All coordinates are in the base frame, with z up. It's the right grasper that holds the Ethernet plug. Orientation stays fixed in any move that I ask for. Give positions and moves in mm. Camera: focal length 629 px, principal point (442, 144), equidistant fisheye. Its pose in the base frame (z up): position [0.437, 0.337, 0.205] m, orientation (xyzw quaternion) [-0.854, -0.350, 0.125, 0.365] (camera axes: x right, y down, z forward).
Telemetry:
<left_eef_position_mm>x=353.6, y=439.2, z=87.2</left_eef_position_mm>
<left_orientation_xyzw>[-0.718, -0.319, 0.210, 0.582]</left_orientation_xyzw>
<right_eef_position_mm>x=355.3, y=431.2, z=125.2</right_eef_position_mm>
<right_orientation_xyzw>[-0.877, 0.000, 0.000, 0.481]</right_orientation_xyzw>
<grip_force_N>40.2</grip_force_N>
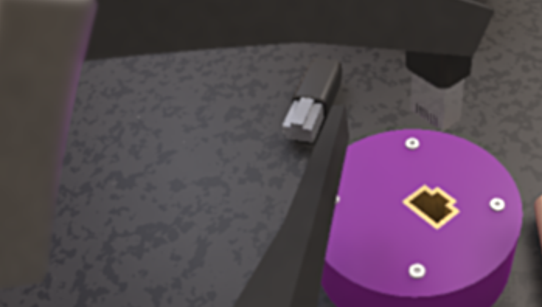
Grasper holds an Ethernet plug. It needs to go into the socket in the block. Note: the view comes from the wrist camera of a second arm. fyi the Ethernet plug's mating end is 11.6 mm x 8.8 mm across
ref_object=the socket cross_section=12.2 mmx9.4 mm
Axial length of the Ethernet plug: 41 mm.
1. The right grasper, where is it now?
x=355.3, y=431.2, z=125.2

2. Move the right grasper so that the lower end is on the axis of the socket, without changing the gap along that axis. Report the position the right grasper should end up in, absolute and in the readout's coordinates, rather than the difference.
x=355.3, y=431.0, z=125.2

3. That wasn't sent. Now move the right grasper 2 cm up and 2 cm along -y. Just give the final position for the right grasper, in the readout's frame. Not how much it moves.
x=355.3, y=411.2, z=145.2
